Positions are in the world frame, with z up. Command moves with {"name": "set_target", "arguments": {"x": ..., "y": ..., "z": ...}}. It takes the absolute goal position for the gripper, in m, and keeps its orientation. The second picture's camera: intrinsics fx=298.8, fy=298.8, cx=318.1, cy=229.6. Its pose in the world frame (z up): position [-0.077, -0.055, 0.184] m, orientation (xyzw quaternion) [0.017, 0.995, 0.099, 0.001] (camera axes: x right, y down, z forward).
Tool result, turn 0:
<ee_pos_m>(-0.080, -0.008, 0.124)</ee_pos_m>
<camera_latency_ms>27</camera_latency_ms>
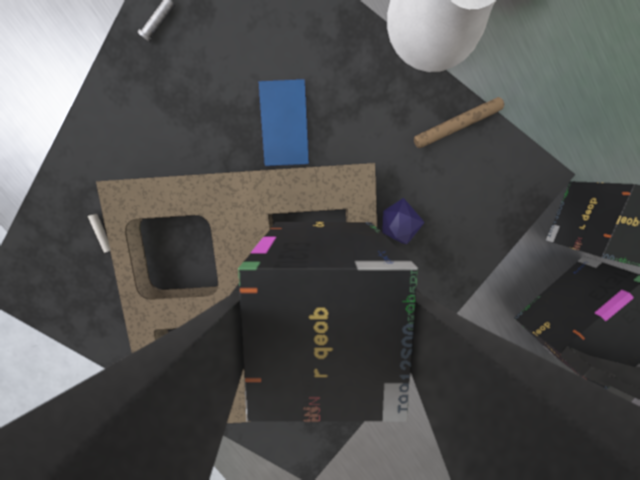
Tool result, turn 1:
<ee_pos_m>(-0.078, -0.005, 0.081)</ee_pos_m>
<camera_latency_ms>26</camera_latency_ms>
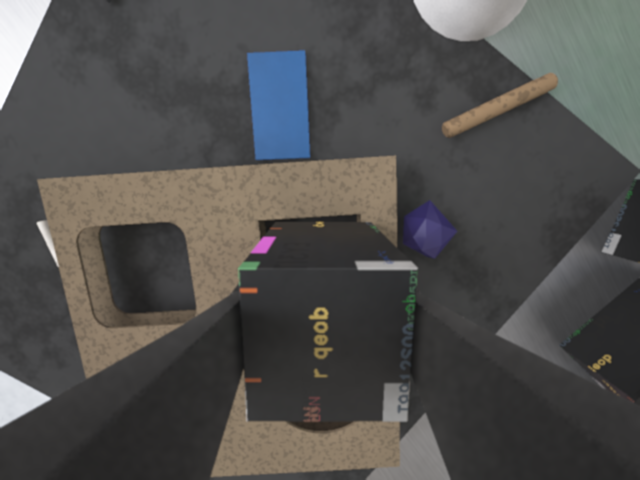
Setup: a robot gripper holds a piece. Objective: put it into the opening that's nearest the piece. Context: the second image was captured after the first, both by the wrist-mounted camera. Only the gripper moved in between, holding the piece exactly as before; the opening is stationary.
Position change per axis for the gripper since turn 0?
(0.002, 0.003, -0.043)
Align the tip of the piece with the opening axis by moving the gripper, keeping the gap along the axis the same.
{"name": "set_target", "arguments": {"x": -0.073, "y": -0.003, "z": 0.081}}
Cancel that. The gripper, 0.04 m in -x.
{"name": "set_target", "arguments": {"x": -0.118, "y": -0.005, "z": 0.081}}
